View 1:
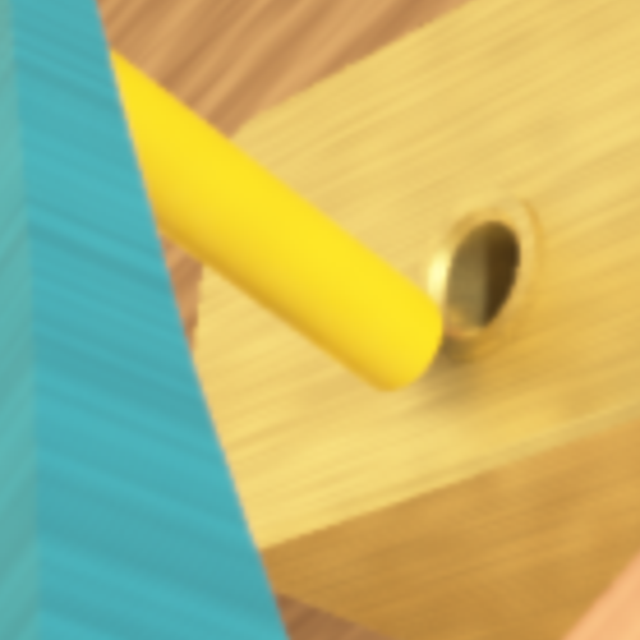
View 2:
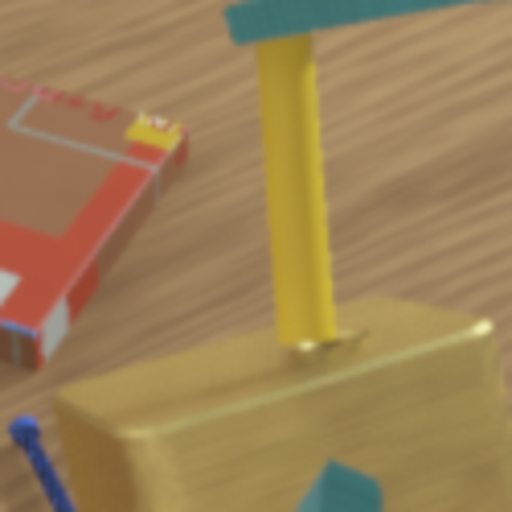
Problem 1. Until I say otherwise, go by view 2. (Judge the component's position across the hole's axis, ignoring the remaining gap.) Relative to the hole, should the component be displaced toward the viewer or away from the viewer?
Away from the viewer
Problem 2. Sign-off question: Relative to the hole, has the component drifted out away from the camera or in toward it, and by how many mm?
In toward the camera, 7.3 mm
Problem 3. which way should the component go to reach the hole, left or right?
right
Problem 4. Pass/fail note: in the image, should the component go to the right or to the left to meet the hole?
To the right
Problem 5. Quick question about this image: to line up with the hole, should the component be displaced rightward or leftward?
It should be displaced rightward.
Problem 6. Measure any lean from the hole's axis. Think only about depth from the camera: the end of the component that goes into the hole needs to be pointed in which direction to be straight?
Away from the camera
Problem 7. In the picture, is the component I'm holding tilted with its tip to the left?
Yes
